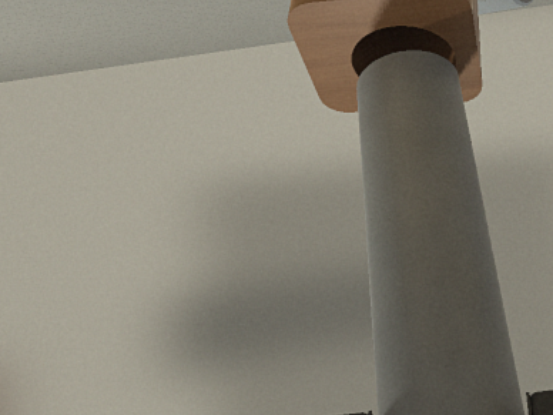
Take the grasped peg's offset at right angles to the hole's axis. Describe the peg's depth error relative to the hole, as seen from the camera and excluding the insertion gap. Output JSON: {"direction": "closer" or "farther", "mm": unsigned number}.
{"direction": "farther", "mm": 4.5}
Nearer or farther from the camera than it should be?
farther
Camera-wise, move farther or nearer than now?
Nearer
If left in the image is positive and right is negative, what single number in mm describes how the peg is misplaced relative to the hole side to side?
-1.3 mm
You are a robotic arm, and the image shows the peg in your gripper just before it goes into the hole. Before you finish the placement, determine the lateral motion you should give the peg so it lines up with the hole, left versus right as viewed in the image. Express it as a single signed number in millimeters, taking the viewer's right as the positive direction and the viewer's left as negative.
-1.3 mm
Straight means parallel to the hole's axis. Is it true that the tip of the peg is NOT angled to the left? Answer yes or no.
no
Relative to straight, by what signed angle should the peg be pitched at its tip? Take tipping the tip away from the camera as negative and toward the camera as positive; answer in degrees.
+2°
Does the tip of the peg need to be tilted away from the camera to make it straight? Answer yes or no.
no
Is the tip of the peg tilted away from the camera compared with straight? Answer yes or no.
yes
